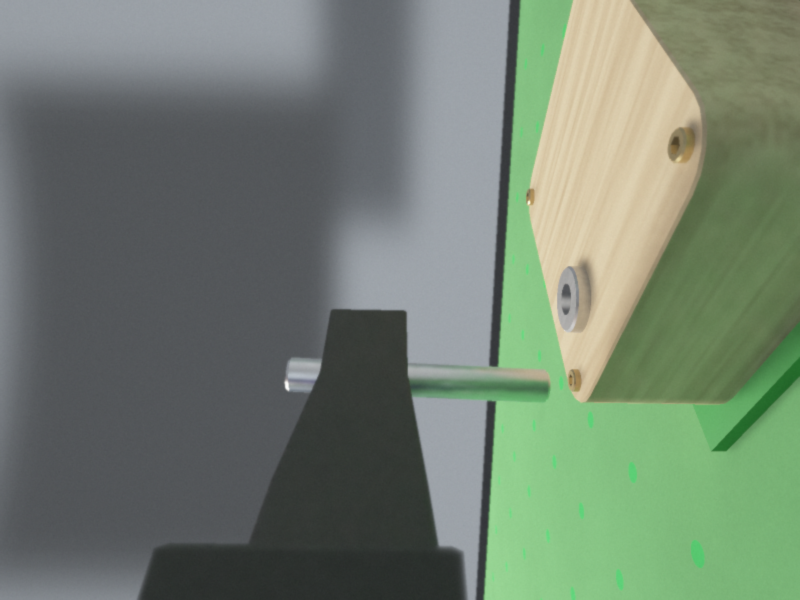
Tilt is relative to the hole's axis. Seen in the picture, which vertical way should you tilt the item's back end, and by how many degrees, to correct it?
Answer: Down, 2°
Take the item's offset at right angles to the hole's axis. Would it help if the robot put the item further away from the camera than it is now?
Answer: Yes
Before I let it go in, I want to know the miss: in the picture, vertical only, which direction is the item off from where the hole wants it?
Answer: Down
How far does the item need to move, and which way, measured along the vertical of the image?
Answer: 16 mm toward the top
